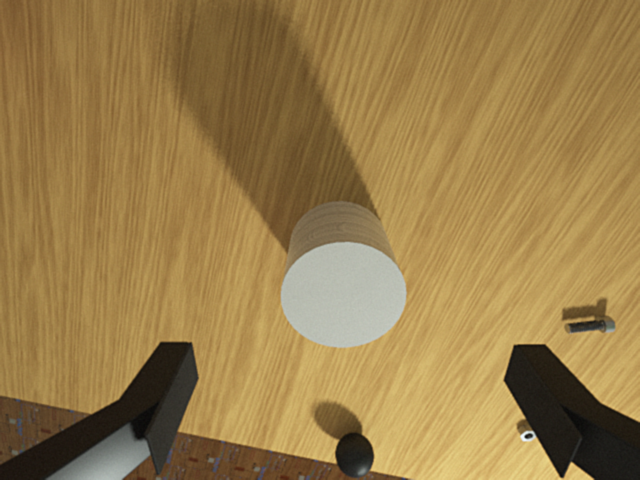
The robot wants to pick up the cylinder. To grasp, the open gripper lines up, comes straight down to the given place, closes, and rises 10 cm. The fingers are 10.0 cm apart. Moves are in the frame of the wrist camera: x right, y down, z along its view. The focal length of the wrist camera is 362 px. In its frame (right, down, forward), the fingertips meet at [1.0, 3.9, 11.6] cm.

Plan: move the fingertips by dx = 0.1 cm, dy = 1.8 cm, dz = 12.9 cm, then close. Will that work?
No.

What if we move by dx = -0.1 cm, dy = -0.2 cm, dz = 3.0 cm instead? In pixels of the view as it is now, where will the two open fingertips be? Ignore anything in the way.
[220, 331] and [467, 333]

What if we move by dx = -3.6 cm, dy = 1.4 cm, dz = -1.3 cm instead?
[51, 424] and [403, 427]

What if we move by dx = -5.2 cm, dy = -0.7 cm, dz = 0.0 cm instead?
[34, 338] and [345, 341]
